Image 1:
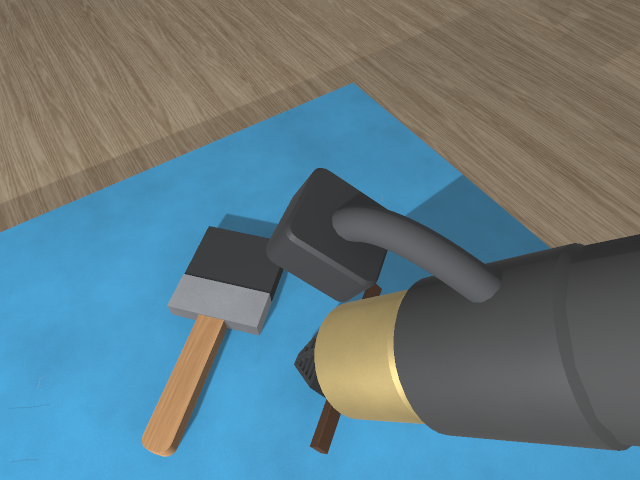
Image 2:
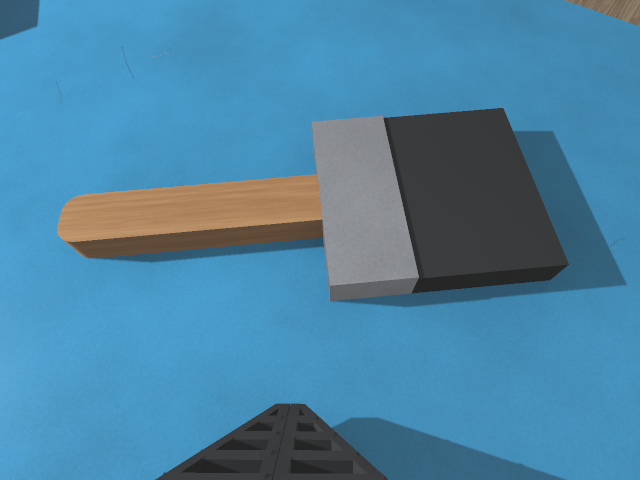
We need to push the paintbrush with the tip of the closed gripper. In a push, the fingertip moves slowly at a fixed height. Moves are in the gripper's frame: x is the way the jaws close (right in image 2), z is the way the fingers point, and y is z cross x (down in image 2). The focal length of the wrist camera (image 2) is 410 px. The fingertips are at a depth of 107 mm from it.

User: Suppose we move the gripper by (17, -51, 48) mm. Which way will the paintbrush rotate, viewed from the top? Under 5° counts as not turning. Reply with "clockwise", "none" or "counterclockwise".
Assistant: none

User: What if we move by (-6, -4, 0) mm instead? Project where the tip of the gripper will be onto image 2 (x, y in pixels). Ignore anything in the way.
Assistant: (265, 407)

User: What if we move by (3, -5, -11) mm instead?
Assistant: (298, 433)
